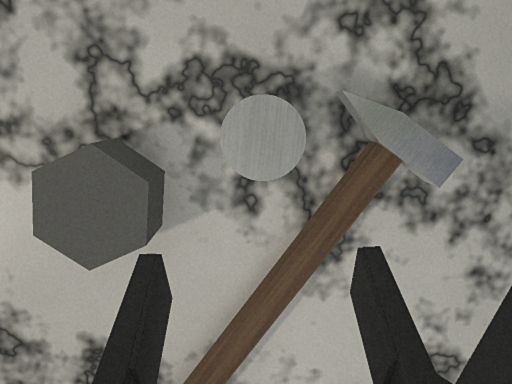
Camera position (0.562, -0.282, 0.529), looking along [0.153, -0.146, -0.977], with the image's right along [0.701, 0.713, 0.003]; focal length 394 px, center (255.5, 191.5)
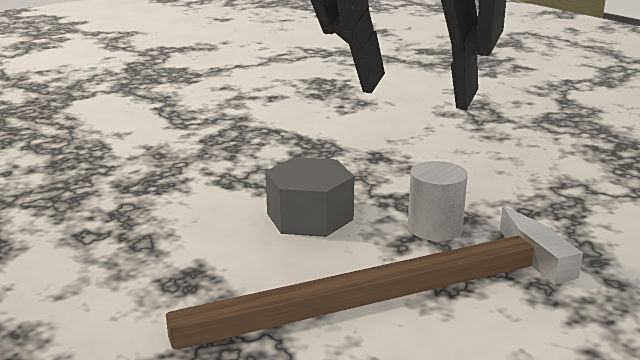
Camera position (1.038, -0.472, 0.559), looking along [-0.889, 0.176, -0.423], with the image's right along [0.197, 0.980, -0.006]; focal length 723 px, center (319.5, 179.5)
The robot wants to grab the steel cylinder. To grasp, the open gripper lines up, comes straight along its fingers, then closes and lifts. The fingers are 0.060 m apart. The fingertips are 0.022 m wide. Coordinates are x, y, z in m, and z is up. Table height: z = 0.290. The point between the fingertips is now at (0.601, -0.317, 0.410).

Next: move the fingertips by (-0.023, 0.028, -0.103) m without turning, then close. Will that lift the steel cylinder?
Yes.

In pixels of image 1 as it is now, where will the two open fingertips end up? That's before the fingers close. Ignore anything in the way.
(211, 138) and (318, 134)

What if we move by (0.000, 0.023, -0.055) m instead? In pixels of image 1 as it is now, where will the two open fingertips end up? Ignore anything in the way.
(229, 191) and (361, 186)

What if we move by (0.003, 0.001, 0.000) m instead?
(175, 280) and (360, 274)

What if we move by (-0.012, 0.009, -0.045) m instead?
(182, 200) and (323, 195)

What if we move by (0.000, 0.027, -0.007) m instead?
(228, 213) and (409, 207)

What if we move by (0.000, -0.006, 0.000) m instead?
(155, 288) and (340, 282)

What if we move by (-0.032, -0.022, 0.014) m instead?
(20, 271) and (232, 264)

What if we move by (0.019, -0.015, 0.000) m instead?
(178, 343) and (357, 337)
